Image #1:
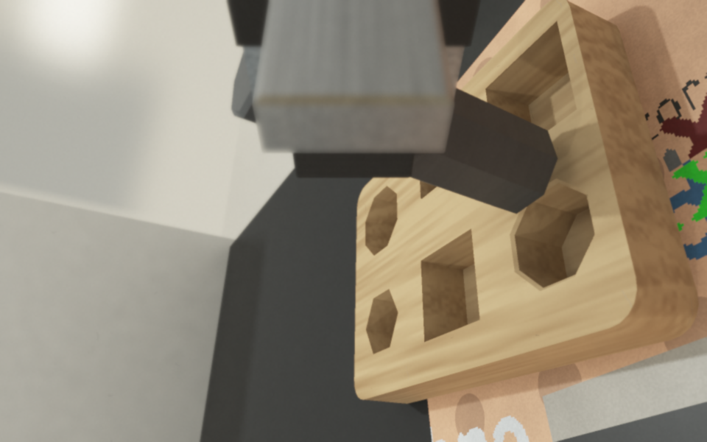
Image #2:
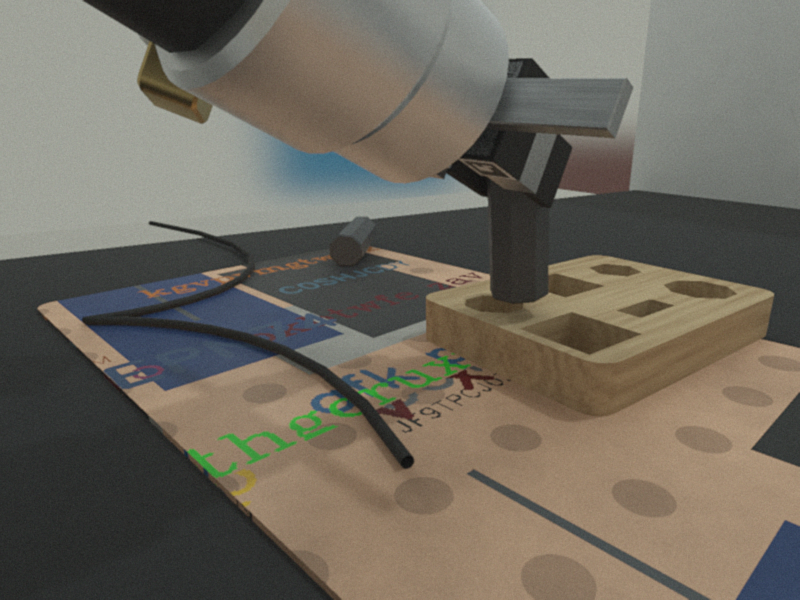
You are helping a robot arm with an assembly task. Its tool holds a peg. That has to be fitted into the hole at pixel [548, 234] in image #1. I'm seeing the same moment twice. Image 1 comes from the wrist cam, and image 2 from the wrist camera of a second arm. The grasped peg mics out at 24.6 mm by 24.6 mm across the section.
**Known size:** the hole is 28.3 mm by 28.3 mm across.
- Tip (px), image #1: (522, 171)
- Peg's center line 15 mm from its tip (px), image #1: (484, 155)
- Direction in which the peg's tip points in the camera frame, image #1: [0.86, 0.24, 0.45]
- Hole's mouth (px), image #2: (494, 302)
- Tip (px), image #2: (518, 294)
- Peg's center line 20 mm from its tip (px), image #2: (518, 252)
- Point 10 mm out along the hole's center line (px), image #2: (495, 282)
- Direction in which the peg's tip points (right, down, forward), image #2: [0.08, 0.93, 0.36]
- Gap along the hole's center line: 8.7 mm
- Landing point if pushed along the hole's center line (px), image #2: (517, 312)
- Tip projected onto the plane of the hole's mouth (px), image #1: (545, 178)
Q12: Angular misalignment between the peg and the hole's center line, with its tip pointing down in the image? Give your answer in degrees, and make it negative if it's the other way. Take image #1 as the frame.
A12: 3
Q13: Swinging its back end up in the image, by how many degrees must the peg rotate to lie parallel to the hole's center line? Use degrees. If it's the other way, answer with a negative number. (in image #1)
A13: -3
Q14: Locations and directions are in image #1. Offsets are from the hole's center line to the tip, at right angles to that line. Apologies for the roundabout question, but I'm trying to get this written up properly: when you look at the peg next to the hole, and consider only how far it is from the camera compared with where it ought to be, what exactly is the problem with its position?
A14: It's too far from the camera
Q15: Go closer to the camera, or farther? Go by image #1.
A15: Closer.
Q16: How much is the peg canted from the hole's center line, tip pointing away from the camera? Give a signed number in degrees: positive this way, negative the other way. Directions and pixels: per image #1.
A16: 4
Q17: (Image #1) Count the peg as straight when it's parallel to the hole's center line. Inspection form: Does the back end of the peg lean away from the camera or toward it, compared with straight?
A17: The back end leans 4° toward the camera.
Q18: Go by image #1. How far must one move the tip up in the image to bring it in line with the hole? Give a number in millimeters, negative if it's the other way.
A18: -15.1
